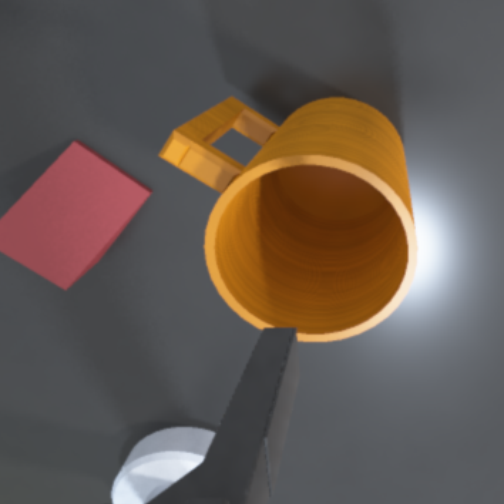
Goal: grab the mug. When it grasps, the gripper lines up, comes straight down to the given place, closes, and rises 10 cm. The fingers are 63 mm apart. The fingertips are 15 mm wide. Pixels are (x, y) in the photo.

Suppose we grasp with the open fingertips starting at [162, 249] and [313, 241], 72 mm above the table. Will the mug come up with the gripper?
Yes.
